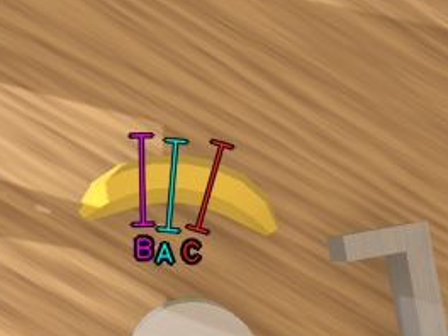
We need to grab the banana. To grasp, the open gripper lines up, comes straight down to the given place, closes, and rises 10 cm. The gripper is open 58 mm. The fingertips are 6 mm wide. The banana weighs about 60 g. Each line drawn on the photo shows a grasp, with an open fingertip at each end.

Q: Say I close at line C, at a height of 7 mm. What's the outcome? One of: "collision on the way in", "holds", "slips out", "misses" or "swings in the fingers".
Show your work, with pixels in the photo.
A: Open fingertips: (197, 229) and (221, 144)
Way in: clear.
The fingers overlap it by 19 mm from their tips.
Width at the pads: 30 mm
Once gripped, the pads press on it head-on.
Weight: about 60 g
Center of mass: (180, 189), 18 mm horizontally from the middle of where it's gripped
The pads can hold that.
Answer: holds
